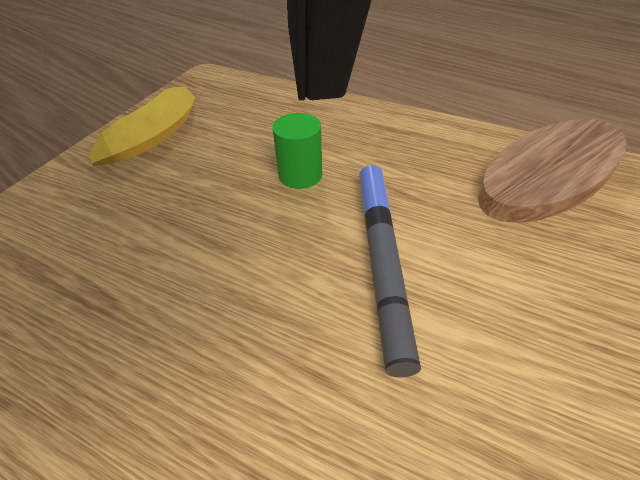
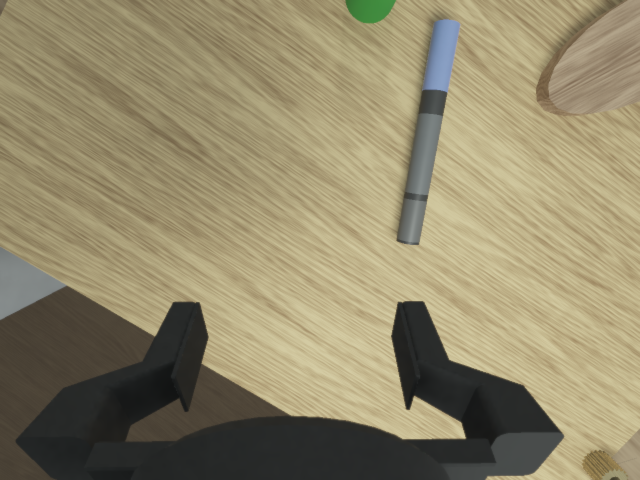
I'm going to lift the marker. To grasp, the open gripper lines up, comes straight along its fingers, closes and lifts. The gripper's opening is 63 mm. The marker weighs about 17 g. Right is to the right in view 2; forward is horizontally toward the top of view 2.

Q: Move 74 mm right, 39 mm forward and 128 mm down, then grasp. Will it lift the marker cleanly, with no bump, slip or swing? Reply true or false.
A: false

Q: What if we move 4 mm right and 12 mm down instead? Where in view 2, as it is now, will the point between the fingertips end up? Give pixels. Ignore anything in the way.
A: [311, 305]

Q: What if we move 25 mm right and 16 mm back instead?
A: [374, 361]
